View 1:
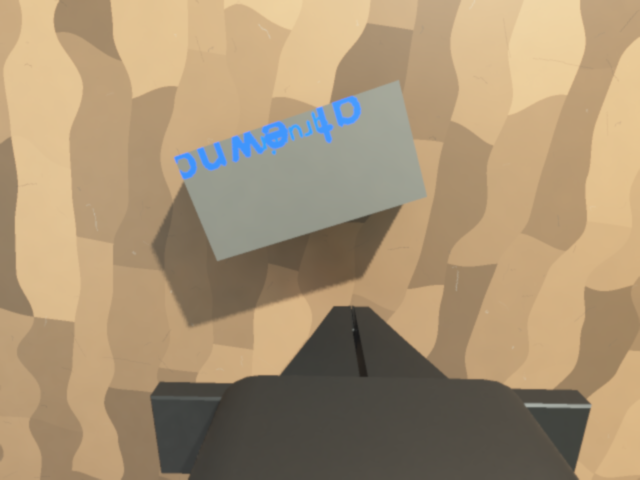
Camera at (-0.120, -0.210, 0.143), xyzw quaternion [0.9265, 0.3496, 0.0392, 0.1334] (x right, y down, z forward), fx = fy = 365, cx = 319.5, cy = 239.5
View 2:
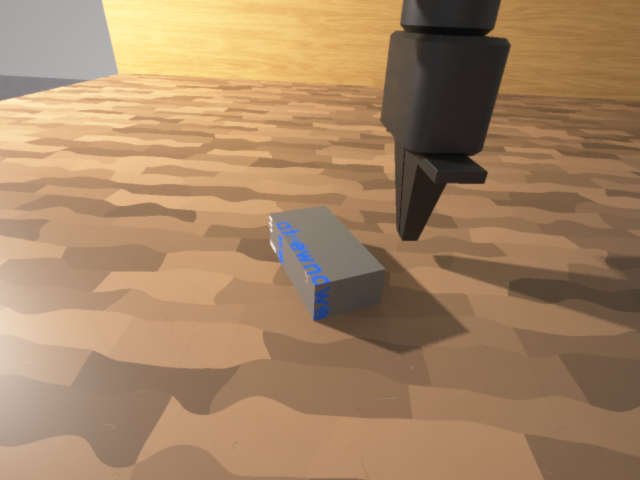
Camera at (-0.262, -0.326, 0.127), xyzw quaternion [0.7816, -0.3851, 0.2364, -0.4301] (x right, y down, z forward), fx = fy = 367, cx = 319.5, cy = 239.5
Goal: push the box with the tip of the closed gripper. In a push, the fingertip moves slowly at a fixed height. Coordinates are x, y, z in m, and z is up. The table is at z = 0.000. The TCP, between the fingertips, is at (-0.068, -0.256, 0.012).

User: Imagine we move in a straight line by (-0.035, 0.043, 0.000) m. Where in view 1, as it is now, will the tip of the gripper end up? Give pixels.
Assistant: (361, 175)

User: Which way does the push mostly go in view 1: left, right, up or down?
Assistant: up

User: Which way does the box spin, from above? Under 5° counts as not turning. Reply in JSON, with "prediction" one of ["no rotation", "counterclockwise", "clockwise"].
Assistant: {"prediction": "counterclockwise"}

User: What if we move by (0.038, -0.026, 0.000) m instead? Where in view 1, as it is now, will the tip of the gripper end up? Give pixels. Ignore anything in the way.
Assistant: (374, 411)

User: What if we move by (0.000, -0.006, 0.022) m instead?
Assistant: (342, 358)

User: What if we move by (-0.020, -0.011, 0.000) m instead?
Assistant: (294, 305)

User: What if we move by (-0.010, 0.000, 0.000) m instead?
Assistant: (331, 300)

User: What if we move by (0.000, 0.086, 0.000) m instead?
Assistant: (519, 148)
